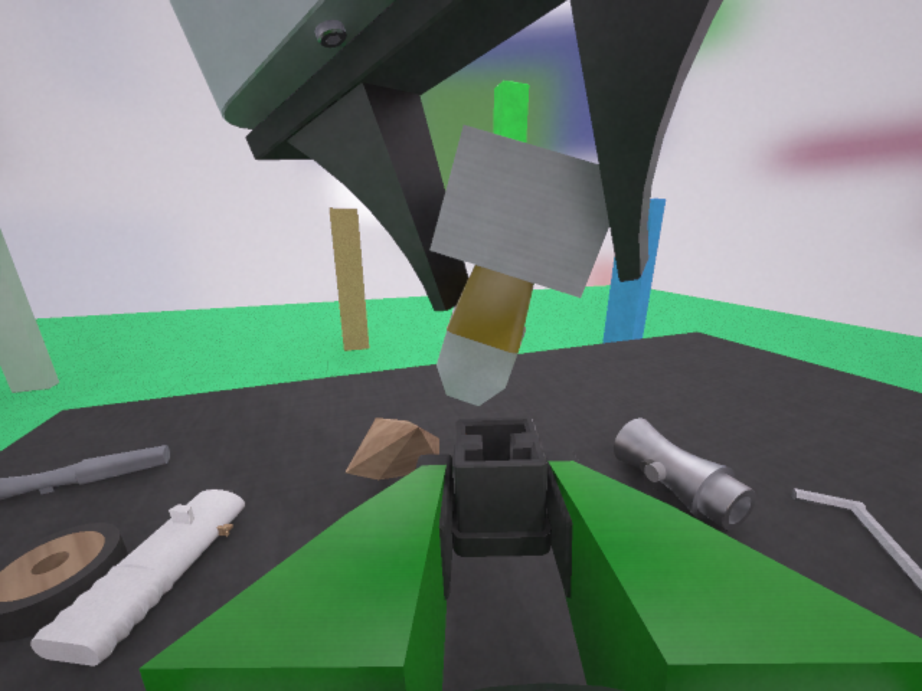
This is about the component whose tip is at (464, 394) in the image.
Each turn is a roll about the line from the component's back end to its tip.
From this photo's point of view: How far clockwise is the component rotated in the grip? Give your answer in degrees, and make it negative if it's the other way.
-28
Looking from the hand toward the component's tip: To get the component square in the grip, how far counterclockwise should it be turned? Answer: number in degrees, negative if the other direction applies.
-28
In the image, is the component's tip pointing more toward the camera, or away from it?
away
